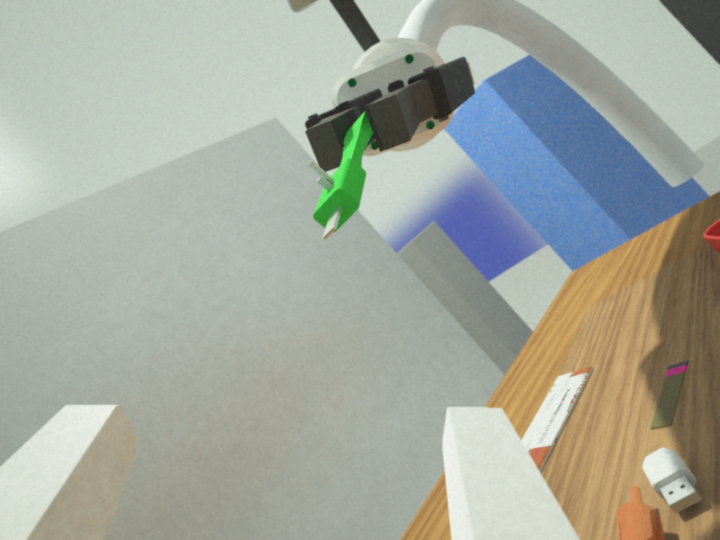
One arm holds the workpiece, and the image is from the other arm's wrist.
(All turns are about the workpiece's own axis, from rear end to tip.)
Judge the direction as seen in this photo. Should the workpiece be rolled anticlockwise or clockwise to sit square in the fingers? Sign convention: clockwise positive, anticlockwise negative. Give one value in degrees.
27
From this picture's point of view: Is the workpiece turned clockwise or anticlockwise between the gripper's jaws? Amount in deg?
Anticlockwise, 27°
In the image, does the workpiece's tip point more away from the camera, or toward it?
Toward
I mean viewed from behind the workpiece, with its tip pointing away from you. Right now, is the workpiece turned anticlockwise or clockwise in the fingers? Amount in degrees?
Clockwise, 27°
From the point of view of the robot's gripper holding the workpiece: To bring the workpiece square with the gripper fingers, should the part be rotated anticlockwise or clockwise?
Anticlockwise
